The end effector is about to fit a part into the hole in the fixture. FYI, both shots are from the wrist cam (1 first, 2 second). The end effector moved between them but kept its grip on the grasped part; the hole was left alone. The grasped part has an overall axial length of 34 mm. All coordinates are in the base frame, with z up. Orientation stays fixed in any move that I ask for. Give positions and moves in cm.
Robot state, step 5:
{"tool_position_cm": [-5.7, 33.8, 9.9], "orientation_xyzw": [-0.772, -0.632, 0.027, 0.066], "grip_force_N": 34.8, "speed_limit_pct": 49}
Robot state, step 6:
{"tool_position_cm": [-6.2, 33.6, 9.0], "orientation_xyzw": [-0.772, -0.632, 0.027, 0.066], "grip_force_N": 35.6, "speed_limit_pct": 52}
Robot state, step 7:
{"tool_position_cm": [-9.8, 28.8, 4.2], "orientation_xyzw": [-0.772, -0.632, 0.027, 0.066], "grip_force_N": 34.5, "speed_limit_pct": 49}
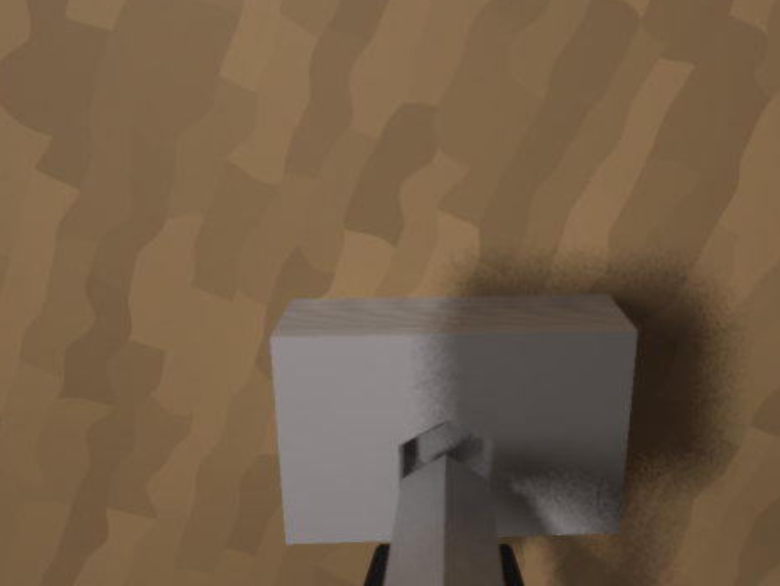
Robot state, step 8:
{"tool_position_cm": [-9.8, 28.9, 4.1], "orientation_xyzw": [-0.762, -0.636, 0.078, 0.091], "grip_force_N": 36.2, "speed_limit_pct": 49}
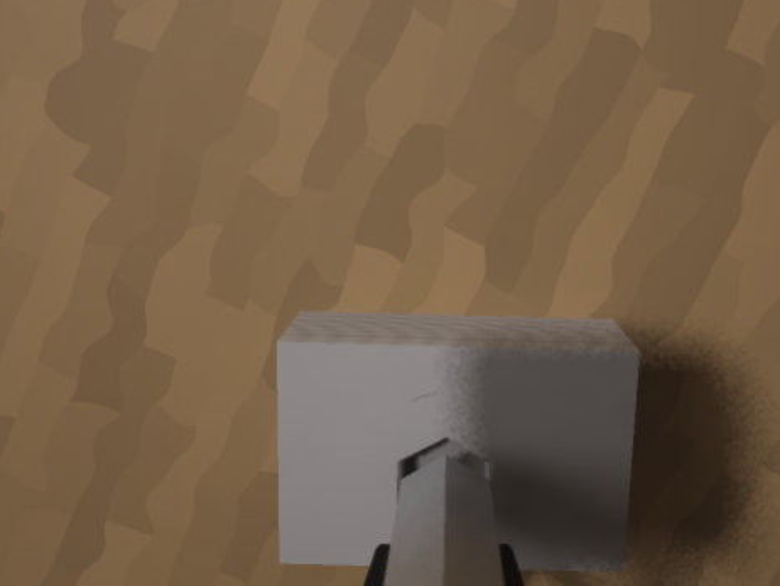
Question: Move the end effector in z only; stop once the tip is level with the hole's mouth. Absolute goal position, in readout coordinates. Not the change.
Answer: [-9.8, 28.9, 3.3]
